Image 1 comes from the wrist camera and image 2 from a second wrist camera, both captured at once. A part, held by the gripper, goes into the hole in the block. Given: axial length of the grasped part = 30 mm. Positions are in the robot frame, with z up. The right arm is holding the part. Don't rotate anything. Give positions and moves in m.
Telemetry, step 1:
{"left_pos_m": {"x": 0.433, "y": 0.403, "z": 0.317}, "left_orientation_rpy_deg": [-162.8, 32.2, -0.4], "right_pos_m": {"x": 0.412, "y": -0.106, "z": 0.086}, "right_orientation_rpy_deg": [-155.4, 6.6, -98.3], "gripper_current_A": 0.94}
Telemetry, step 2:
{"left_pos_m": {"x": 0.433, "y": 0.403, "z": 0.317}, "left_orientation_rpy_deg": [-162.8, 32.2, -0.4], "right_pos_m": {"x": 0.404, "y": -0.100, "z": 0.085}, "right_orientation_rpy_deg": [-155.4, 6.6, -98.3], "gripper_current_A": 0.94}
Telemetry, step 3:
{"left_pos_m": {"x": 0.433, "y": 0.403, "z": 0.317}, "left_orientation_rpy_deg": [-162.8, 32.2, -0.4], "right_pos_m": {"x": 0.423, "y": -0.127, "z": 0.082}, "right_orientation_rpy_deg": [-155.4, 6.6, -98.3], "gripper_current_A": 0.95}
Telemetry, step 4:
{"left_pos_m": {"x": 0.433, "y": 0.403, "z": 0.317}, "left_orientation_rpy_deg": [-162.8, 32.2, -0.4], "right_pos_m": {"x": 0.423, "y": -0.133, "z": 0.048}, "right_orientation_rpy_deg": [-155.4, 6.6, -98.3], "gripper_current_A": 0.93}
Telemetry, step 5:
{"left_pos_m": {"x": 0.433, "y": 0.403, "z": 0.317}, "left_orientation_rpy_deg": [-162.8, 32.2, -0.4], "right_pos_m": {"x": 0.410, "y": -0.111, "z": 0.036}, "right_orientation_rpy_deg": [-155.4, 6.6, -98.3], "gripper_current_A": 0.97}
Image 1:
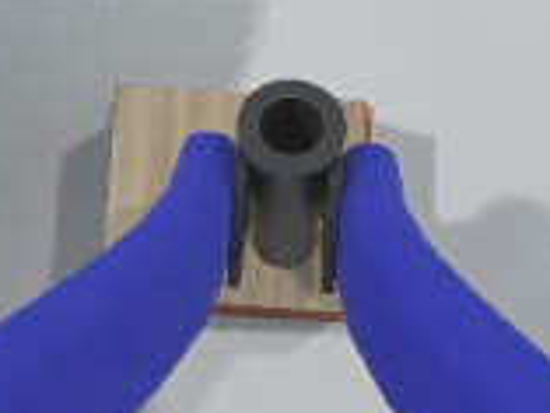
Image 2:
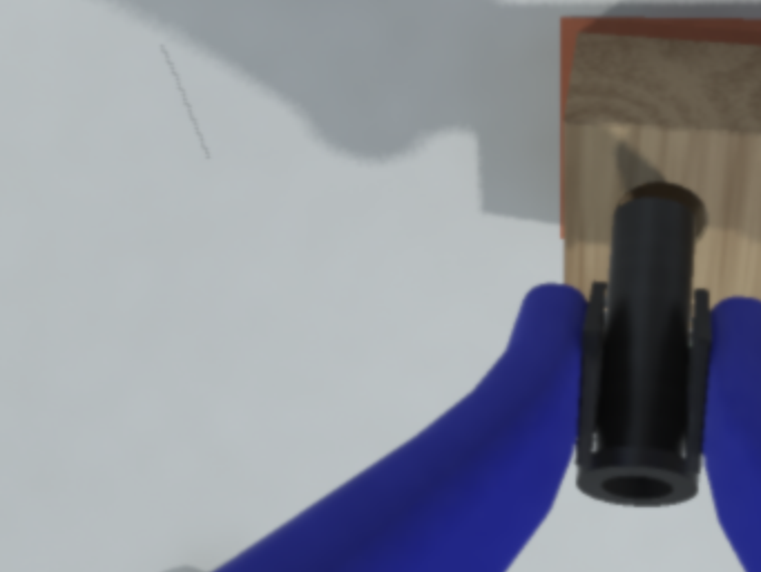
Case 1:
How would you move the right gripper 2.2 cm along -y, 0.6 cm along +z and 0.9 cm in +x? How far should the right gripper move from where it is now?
{"x": 0.009, "y": -0.022, "z": 0.006}
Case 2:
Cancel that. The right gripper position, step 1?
{"x": 0.412, "y": -0.106, "z": 0.086}
